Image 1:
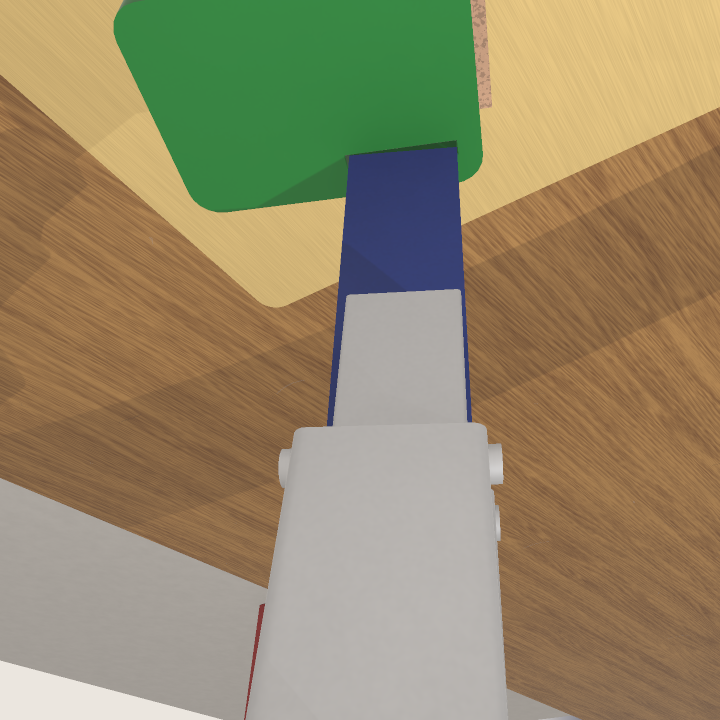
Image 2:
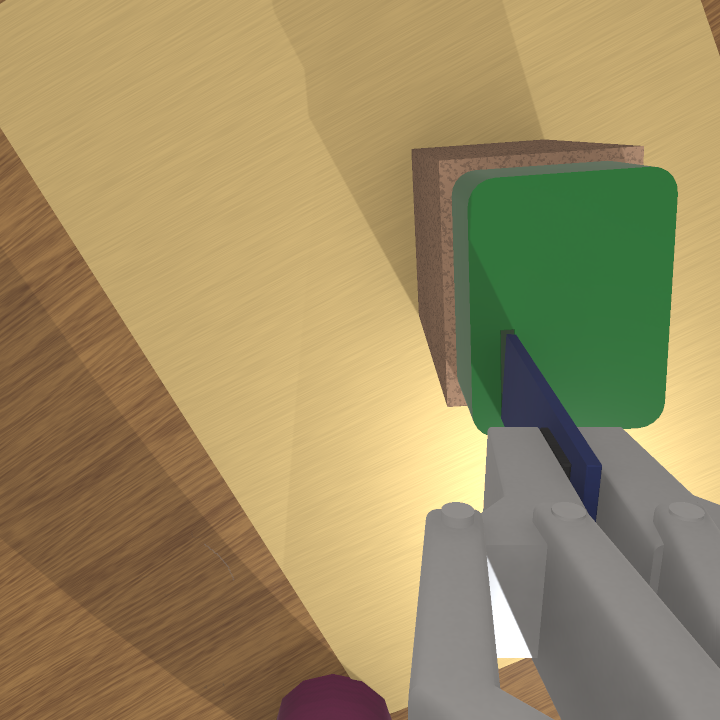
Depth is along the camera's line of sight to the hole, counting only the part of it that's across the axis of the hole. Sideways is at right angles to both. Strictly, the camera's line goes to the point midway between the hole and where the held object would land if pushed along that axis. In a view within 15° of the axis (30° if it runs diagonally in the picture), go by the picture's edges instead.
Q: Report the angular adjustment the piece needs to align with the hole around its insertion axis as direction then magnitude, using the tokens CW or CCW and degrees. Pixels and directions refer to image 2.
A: CCW 4
